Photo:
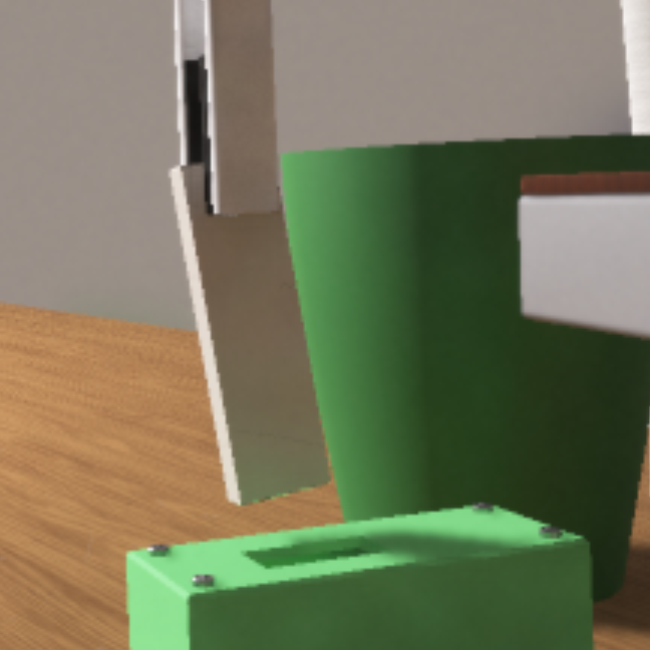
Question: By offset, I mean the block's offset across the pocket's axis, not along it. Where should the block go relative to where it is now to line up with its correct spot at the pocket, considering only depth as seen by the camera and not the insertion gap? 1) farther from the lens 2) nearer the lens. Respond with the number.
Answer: 2

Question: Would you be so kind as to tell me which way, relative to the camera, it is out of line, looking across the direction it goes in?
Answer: Away from the camera

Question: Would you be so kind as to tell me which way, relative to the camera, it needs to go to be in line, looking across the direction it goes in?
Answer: Toward the camera

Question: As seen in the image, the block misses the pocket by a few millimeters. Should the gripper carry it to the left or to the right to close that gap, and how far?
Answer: To the right, 6.9 mm

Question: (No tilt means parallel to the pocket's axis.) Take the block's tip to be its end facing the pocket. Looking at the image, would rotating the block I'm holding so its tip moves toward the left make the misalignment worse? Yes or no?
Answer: No

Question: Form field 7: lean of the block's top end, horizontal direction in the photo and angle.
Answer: Left, 8°

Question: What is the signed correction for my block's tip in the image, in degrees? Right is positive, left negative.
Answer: -8°
